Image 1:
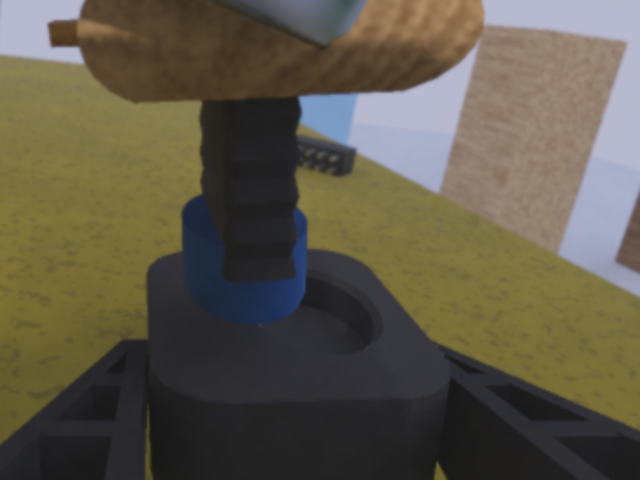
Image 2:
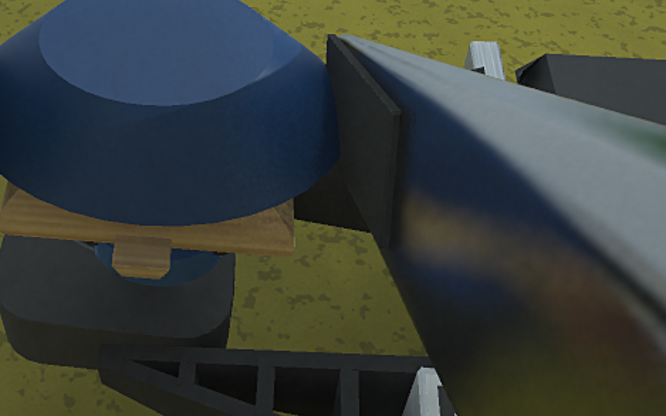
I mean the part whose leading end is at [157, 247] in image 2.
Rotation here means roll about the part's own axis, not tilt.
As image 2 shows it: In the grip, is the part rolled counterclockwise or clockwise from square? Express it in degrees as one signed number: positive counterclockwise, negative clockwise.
-5.3
